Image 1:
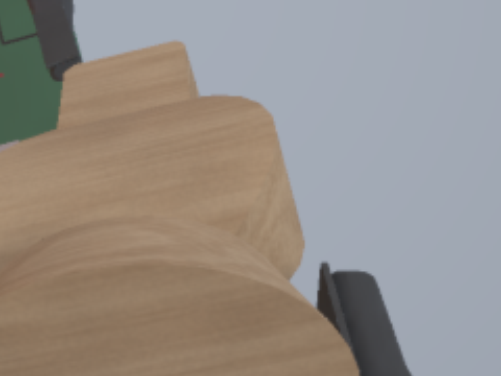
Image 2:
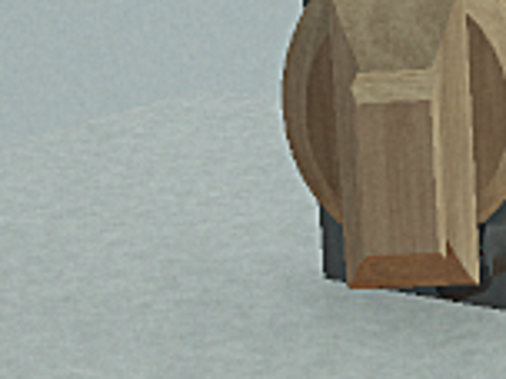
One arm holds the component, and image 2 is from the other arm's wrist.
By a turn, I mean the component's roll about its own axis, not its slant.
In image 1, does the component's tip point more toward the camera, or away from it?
Away
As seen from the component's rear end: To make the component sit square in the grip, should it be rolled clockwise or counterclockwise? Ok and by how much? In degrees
15.6° clockwise
